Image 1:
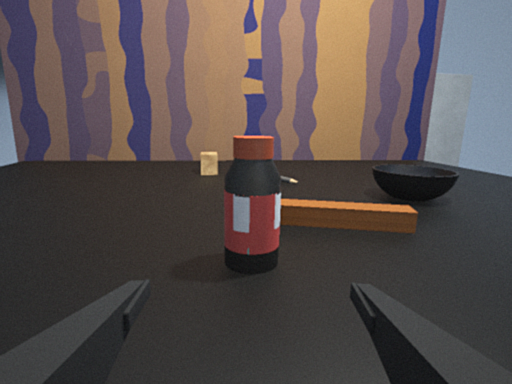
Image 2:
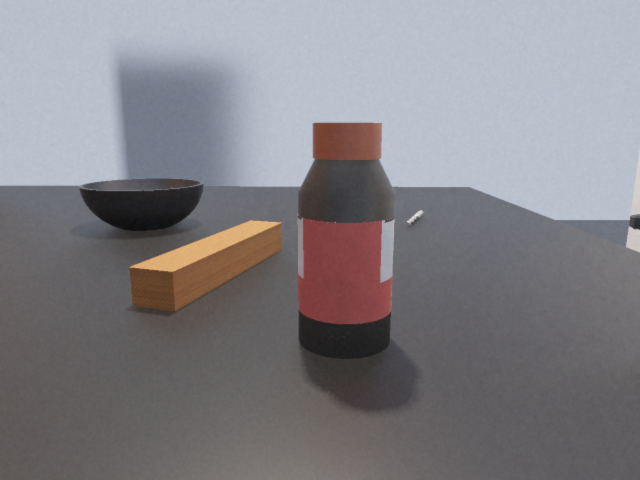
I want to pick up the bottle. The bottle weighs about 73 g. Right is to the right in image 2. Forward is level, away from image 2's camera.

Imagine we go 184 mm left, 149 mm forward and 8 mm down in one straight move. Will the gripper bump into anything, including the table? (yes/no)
no
